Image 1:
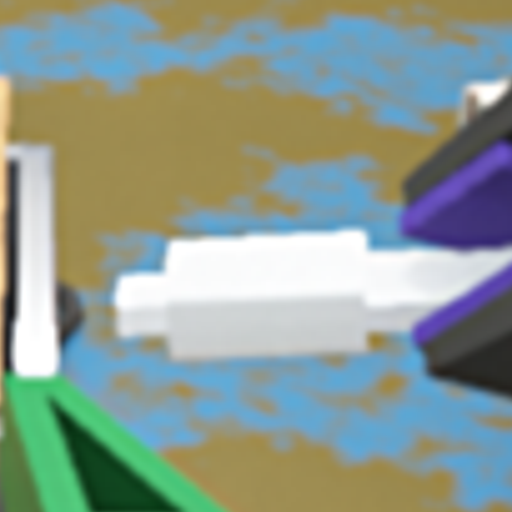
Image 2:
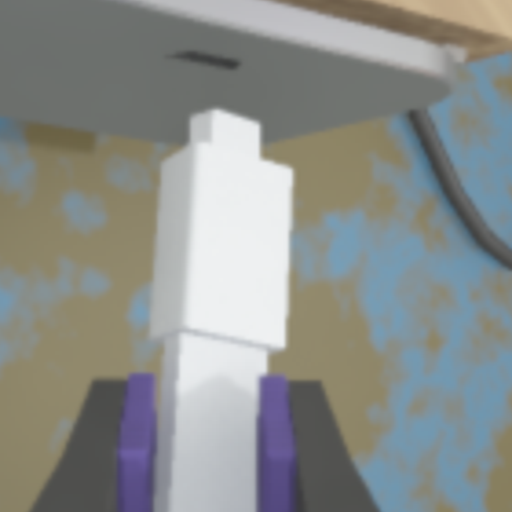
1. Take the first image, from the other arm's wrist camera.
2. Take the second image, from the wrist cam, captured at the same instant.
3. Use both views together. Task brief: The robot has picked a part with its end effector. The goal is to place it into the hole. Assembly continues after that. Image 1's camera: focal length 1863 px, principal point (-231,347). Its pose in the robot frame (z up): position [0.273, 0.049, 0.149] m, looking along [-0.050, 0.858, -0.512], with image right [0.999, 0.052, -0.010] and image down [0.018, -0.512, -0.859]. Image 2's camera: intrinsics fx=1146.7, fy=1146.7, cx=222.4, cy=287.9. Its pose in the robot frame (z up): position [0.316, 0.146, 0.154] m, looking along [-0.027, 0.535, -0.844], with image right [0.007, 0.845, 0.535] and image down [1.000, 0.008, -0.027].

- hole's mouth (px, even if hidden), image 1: (46,338)
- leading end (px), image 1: (120,304)
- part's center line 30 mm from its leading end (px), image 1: (453,288)
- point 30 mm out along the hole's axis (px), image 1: (364,354)
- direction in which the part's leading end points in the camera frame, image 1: [-0.95, 0.04, 0.30]
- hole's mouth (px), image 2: (208,59)
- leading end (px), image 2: (229,120)
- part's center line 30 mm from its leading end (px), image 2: (211,427)
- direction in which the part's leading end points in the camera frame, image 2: [0.06, -0.96, 0.28]
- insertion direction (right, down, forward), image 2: [0.05, -1.00, 0.06]
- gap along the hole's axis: 7 mm
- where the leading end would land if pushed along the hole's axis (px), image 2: (233,52)
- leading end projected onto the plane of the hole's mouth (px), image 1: (49,300)
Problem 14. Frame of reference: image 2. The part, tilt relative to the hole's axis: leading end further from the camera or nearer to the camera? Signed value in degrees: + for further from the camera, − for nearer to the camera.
12
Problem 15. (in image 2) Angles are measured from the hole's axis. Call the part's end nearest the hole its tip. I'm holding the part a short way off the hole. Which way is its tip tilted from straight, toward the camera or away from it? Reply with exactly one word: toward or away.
away
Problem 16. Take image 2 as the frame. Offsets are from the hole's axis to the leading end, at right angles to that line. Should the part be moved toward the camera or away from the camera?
away from the camera
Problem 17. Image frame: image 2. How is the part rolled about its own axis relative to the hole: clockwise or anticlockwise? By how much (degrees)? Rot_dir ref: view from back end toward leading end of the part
anticlockwise, 1°
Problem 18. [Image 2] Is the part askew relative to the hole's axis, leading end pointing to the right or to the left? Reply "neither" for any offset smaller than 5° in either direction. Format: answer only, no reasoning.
neither
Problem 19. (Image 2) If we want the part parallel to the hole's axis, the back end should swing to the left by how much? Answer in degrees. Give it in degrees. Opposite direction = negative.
-1
